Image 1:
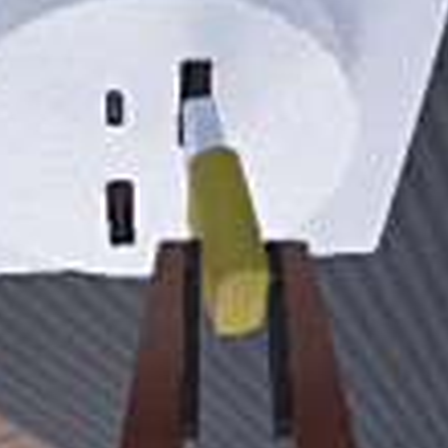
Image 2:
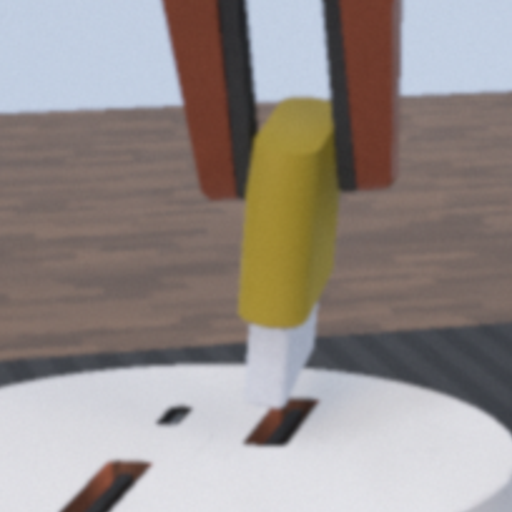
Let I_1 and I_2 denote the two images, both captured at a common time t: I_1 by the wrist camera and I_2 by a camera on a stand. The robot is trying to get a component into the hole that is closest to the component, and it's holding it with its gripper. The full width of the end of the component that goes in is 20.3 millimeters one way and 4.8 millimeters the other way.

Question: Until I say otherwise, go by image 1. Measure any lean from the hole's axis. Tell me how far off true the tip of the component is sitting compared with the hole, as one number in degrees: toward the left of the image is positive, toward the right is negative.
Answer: 6°

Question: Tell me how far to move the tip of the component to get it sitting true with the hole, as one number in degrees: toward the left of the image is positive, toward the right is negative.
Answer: -6°

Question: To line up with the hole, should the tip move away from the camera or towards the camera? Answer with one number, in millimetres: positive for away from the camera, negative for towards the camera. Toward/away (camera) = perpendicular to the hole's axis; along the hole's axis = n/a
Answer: -1

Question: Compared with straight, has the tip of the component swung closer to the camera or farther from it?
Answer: closer

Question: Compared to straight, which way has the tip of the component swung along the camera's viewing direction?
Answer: Toward the camera
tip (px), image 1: [197, 135]
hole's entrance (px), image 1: [194, 104]
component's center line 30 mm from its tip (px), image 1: [239, 297]
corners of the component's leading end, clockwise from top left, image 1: [183, 99], [214, 95], [210, 167], [183, 172]
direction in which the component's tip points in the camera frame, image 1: [-0.21, -0.88, 0.43]
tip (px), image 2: [279, 373]
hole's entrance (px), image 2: [282, 421]
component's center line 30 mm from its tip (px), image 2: [299, 133]
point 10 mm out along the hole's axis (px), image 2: [281, 341]
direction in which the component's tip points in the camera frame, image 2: [-0.11, 0.89, 0.44]
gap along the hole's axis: 6 mm
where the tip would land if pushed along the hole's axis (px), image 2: [280, 423]
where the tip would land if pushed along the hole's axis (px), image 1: [194, 108]

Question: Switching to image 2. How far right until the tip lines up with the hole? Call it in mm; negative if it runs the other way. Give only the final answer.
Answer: 0
